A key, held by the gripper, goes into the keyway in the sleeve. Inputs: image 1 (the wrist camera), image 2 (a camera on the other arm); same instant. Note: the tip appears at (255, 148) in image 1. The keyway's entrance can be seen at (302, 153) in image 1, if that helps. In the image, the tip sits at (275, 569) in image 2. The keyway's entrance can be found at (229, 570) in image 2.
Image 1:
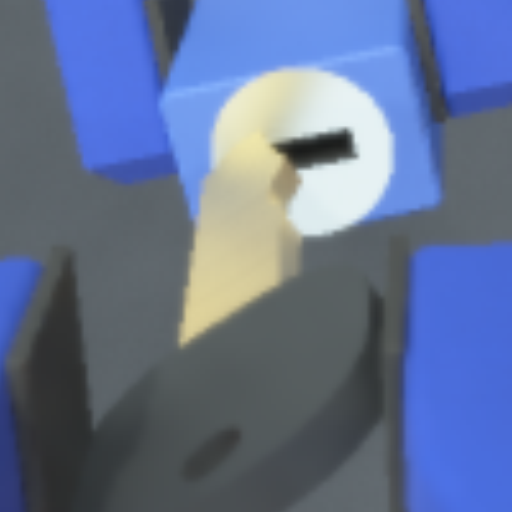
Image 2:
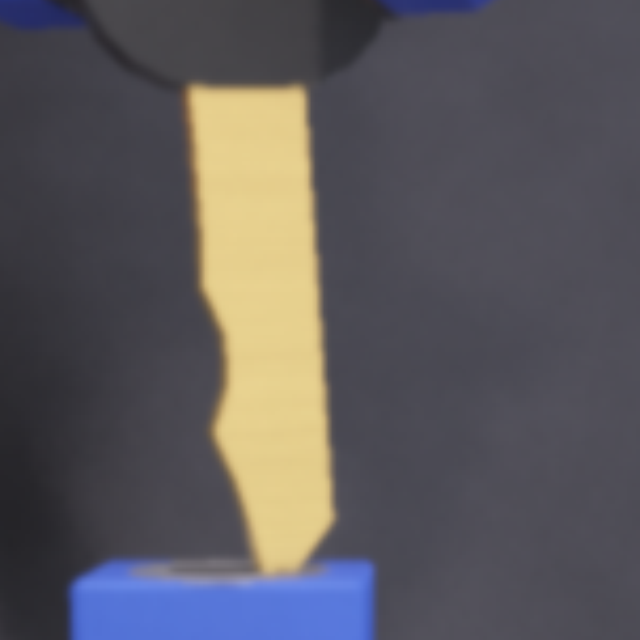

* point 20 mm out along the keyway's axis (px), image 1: (281, 269)
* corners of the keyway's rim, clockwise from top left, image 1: (245, 148), (350, 126), (358, 157), (254, 179)
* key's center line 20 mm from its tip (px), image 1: (245, 260)
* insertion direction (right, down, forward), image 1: [-0.01, -0.38, 0.93]
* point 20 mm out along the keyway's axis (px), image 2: (224, 268)
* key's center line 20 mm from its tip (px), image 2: (254, 264)
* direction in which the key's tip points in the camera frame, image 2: [0.06, 0.99, 0.13]
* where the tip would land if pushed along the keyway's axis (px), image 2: (275, 572)
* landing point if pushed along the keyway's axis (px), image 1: (255, 146)

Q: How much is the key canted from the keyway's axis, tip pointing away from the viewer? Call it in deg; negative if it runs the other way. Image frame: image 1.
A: 1

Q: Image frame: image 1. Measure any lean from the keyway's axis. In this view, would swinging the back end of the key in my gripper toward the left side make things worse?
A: No

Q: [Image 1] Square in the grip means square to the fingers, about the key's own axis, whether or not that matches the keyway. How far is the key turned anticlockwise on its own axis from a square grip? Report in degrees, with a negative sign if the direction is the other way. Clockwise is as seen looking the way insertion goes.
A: 32

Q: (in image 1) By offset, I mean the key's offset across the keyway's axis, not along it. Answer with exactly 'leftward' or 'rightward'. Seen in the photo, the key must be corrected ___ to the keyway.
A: rightward

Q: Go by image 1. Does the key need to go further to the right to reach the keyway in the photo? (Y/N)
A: Y

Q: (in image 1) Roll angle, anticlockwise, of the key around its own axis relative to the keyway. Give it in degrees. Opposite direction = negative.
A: 21

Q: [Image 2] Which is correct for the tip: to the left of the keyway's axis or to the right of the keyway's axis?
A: right

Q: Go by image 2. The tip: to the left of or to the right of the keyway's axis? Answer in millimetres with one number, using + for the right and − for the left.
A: 3.1
